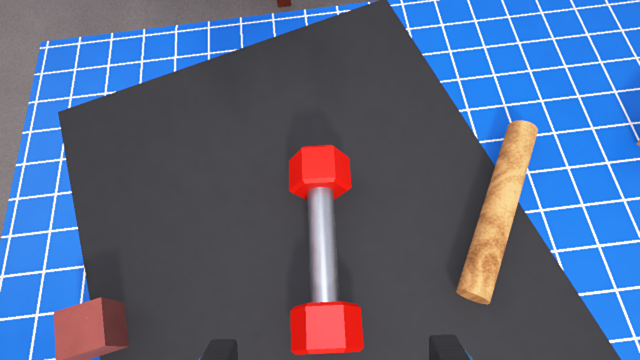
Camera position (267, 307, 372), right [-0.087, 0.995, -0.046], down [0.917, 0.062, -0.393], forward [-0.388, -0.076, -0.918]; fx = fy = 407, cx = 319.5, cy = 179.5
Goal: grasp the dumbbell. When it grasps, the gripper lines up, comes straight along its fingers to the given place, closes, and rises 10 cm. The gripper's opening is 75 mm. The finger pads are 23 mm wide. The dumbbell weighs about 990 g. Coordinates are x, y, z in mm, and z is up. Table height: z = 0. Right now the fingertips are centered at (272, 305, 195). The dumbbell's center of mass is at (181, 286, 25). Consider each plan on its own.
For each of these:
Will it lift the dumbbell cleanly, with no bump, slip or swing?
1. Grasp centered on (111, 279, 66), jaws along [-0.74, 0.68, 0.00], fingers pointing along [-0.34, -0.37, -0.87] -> No.
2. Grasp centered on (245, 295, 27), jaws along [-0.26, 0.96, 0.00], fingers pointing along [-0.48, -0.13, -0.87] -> No.
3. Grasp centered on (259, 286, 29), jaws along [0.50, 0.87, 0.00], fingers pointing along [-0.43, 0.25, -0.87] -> No.
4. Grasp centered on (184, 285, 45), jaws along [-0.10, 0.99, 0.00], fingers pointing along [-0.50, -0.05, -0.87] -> No.
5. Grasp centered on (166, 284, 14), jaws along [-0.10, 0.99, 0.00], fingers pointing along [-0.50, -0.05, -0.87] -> Yes.
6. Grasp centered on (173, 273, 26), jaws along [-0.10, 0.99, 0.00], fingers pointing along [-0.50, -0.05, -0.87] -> Yes.
